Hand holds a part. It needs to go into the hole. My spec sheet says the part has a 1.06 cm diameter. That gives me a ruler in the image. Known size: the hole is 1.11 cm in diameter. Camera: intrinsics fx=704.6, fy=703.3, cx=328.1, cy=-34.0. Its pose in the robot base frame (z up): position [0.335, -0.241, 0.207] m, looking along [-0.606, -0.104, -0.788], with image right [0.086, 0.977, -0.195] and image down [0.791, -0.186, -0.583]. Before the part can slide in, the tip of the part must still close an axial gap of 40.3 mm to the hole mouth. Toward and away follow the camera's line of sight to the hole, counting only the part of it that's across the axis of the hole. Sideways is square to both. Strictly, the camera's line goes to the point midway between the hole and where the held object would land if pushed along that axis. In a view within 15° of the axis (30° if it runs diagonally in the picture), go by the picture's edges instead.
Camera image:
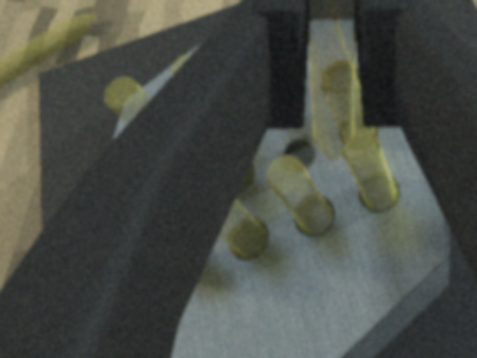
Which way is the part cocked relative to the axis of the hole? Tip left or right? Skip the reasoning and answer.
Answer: left
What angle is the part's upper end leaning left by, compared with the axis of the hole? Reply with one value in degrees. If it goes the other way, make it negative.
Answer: -17
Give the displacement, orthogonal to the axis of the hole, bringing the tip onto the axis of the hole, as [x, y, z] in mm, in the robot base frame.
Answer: [-20.1, -18.4, 0.0]
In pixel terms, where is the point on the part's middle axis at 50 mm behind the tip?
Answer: [331, 11]
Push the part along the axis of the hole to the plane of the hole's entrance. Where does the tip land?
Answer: [358, 204]
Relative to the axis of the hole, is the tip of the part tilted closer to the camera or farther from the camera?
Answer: closer
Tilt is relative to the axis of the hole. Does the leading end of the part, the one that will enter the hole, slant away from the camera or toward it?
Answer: toward
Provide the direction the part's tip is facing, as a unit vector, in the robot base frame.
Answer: [0.29, -0.20, -0.94]
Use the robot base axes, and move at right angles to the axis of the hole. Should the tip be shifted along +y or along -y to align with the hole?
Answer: -y
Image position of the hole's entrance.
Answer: [297, 152]
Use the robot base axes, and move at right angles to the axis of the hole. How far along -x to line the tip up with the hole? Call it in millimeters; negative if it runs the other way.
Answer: 20.1
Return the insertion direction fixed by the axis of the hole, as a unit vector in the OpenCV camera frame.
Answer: [0.20, 0.58, 0.79]
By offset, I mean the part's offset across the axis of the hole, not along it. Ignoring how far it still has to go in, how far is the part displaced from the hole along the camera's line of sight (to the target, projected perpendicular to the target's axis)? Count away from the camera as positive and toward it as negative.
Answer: -25.8 mm
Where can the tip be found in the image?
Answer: [334, 157]
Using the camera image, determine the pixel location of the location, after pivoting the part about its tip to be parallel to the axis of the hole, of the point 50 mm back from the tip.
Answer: [288, 69]
